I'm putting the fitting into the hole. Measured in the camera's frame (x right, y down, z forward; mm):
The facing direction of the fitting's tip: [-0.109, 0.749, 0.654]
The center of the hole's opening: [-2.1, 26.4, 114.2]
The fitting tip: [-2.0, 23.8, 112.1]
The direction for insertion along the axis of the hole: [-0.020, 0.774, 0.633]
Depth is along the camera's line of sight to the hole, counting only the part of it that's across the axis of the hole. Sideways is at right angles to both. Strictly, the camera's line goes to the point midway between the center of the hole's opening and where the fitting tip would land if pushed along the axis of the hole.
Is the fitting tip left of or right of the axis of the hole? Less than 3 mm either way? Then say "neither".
neither

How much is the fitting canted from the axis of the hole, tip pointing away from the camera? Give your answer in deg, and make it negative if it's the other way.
2

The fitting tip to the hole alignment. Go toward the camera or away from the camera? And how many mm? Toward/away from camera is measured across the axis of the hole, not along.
0.0 mm

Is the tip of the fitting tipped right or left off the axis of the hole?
Left
